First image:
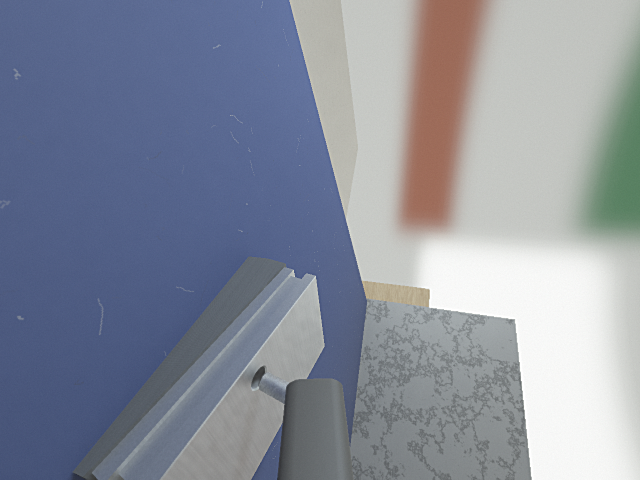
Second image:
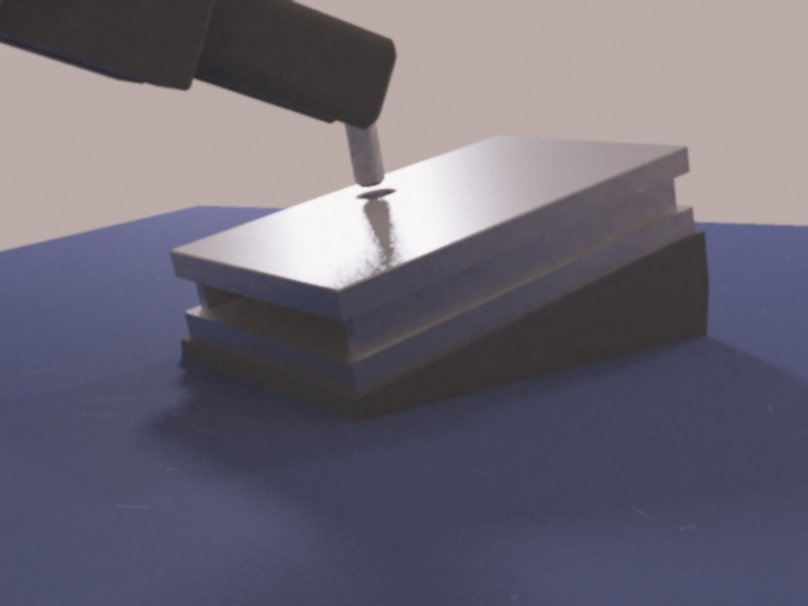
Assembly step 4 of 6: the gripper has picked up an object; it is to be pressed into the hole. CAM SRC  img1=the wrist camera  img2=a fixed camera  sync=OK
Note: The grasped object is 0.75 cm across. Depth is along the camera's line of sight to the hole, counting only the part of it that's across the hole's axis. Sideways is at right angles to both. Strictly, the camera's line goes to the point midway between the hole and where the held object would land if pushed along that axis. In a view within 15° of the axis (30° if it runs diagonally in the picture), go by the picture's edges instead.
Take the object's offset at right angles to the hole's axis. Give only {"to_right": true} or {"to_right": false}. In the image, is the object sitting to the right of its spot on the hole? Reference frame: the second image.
{"to_right": false}
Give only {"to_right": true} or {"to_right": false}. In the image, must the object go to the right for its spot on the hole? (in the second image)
{"to_right": true}
